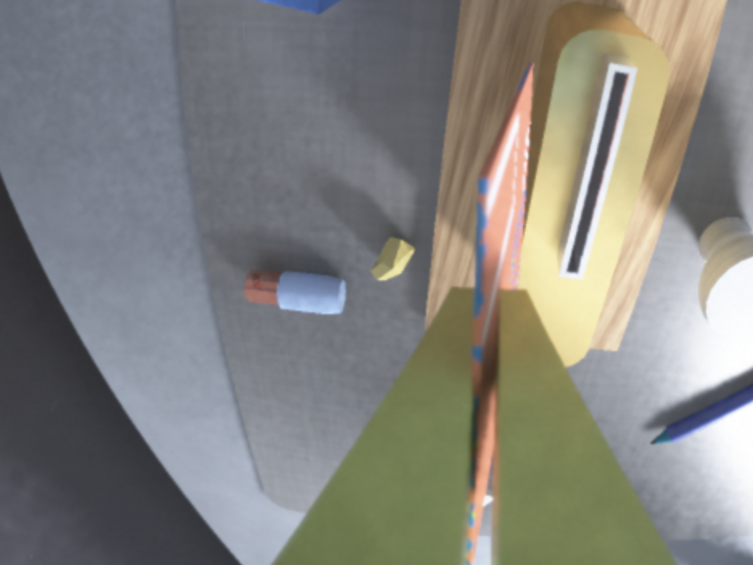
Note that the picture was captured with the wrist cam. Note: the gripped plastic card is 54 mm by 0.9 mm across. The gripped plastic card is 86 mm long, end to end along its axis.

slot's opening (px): (595, 180)
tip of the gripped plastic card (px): (524, 177)
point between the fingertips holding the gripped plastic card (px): (487, 330)
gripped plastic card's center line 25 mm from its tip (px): (517, 215)
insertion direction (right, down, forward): [0.03, -0.53, 0.84]
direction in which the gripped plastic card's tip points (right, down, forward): [0.13, -0.39, 0.91]
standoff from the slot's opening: 4.3 mm
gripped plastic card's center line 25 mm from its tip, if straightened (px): (528, 233)
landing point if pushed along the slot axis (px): (524, 169)

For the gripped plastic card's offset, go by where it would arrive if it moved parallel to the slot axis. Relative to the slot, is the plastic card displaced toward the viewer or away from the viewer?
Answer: Toward the viewer

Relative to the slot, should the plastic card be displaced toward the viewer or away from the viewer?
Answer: Away from the viewer

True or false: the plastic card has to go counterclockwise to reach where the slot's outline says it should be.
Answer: False.

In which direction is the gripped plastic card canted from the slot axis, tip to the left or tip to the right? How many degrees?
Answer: 3° right

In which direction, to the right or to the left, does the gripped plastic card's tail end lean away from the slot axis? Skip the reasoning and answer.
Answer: left

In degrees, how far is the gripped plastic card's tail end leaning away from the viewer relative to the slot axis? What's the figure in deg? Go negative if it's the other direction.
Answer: -10

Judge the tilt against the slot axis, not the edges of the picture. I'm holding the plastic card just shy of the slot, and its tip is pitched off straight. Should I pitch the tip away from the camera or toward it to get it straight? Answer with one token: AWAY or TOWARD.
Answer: TOWARD

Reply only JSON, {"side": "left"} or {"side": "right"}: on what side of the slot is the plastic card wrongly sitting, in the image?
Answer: {"side": "left"}

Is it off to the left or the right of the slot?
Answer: left
